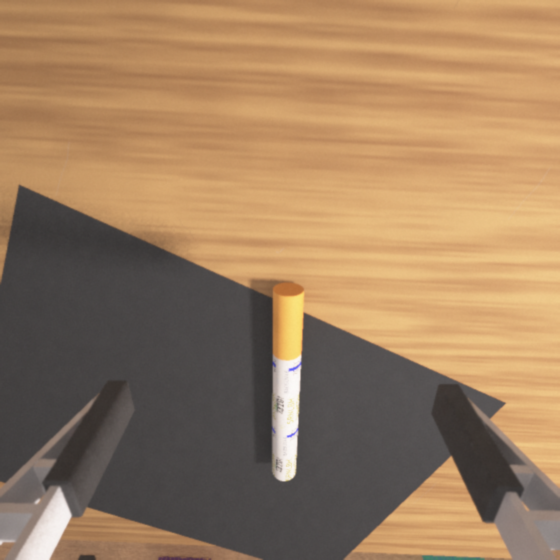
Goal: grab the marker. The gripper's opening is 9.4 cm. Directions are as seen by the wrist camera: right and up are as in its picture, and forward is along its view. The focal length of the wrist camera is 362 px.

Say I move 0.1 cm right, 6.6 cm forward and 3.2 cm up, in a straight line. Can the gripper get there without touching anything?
Yes.

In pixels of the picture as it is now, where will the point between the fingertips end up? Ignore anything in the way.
(283, 289)

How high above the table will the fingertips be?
1.7 cm

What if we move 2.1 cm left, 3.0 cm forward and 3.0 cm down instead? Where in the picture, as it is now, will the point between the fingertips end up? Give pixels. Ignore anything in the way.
(230, 448)

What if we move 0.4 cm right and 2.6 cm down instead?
(294, 482)
